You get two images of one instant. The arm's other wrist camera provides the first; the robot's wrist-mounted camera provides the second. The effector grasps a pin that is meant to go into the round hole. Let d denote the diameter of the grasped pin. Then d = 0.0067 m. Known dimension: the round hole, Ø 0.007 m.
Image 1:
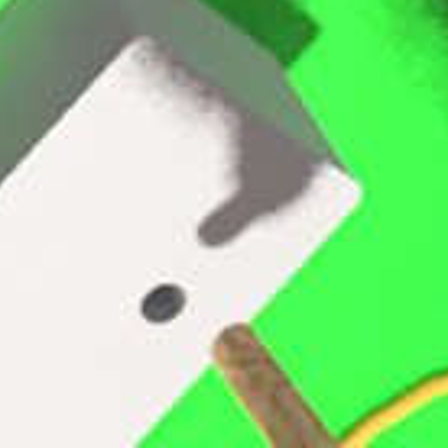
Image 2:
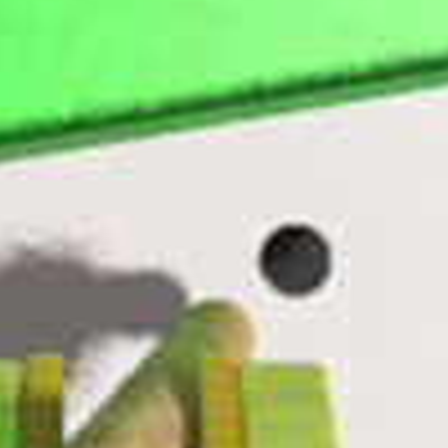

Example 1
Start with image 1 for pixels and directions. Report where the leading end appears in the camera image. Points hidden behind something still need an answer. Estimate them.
(231, 342)
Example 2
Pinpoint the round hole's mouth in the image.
(163, 304)
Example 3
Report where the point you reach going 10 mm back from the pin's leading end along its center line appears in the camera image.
(265, 391)
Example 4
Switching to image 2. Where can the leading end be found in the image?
(217, 336)
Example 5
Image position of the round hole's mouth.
(295, 260)
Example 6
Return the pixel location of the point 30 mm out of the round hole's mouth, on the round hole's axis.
(326, 303)
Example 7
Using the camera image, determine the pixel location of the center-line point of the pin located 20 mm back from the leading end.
(188, 376)
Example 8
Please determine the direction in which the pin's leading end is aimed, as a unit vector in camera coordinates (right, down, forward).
[0.15, 0.02, 0.99]
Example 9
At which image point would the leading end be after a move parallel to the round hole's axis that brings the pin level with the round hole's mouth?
(208, 306)
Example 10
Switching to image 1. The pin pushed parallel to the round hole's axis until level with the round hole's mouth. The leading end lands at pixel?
(190, 251)
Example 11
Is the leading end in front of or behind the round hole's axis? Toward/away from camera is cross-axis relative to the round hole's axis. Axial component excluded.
In front
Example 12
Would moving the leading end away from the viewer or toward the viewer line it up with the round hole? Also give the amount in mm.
7 mm away
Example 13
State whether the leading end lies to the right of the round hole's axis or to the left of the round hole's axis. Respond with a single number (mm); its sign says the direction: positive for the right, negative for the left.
6
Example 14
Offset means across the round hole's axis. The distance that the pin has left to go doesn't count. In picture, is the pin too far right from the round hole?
Yes
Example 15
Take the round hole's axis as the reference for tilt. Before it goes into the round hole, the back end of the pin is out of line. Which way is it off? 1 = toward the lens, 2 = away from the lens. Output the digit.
1
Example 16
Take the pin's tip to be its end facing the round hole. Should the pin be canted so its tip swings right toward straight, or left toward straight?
Right
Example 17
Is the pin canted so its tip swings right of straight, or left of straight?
Left
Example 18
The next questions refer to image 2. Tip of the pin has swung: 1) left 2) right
2
